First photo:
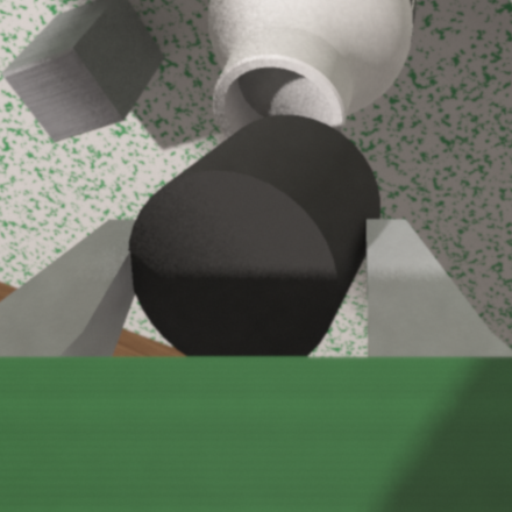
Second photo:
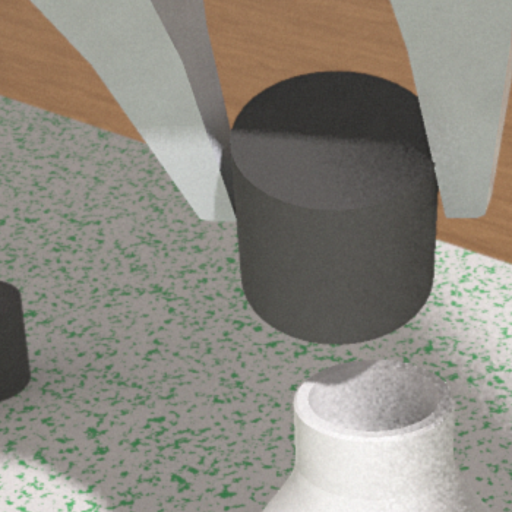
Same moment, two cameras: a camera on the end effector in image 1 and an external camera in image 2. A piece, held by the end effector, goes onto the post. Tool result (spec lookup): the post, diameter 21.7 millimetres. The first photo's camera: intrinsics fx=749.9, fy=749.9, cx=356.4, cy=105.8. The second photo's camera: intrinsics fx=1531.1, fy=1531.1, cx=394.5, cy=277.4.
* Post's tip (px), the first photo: [277, 113]
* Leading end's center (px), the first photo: [294, 199]
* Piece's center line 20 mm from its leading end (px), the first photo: [242, 261]
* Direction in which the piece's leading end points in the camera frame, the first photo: [0.23, -0.25, 0.94]
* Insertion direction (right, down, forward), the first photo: [0.13, -0.57, 0.81]
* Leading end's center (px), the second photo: [337, 273]
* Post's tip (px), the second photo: [373, 396]
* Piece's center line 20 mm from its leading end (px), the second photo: [336, 161]
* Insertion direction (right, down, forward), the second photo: [0.00, 0.90, 0.44]
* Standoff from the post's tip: 16 mm
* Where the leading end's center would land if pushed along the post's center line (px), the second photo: [340, 380]
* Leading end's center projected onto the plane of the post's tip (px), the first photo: [313, 132]

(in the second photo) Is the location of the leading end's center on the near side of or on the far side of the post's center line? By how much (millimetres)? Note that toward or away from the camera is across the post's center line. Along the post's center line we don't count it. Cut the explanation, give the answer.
Far side, 5 mm

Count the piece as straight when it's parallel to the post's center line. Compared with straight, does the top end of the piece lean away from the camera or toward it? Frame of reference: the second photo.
toward

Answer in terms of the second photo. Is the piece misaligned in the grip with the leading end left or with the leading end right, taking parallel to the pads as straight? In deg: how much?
Left, 13°
